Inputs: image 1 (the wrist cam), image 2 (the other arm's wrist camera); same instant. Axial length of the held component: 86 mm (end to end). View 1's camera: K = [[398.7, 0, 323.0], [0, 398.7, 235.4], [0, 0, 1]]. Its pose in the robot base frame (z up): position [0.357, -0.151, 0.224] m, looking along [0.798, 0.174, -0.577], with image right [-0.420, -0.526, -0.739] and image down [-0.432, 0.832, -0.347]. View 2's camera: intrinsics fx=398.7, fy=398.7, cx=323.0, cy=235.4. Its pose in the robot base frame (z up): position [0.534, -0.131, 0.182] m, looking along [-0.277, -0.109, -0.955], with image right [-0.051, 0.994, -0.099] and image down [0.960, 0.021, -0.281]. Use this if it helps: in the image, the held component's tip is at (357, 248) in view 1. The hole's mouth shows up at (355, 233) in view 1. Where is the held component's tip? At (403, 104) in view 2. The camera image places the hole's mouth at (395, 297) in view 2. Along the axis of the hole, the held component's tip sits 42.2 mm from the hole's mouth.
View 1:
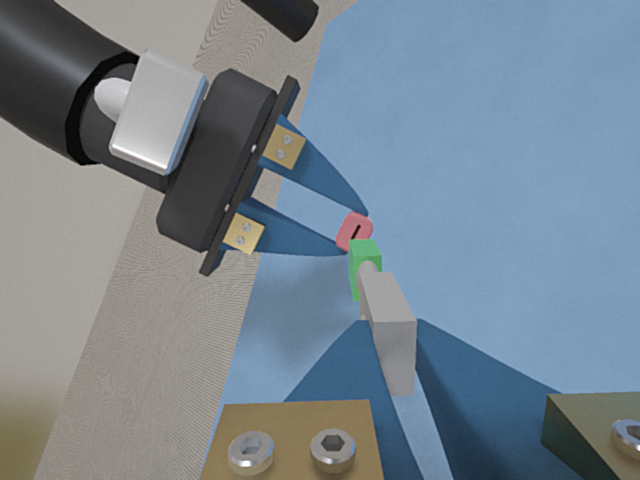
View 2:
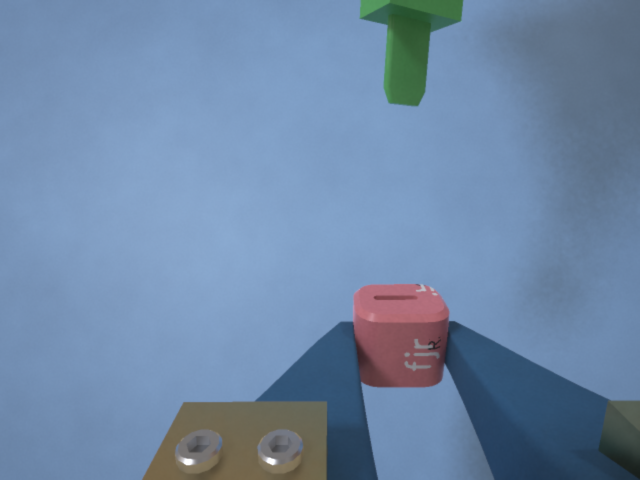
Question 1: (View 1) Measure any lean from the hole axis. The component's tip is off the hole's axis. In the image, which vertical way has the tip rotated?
Up

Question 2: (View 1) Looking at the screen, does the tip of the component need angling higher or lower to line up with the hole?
Lower

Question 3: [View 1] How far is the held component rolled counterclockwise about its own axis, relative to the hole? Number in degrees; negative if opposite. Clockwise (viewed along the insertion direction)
28

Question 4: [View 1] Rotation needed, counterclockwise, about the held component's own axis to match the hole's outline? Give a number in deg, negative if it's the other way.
-28

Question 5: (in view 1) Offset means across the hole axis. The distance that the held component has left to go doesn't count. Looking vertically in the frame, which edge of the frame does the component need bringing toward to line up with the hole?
The top edge

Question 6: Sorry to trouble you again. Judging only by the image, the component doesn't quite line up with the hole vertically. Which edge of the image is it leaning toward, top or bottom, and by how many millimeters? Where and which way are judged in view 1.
Bottom, 0.7 mm

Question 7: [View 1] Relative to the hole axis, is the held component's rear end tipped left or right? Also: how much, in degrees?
right, 6°

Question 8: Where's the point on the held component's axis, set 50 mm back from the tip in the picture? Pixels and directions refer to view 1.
(372, 294)

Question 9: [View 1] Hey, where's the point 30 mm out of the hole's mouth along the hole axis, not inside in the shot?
(354, 242)

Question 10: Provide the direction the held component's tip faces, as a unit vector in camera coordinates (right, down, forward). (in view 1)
[-0.01, -0.26, 0.97]

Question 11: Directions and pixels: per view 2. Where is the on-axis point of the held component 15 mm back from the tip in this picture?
(409, 23)

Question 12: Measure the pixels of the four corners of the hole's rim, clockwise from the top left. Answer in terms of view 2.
(373, 295), (416, 295), (418, 299), (374, 299)

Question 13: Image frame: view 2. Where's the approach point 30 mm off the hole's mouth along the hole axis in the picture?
(402, 167)

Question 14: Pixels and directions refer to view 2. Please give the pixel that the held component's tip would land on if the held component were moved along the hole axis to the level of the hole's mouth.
(394, 294)

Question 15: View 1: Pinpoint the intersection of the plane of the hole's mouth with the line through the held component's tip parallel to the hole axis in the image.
(358, 234)

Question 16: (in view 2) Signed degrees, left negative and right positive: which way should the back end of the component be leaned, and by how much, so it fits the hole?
-2°

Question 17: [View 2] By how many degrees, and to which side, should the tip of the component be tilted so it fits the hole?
2° to the right
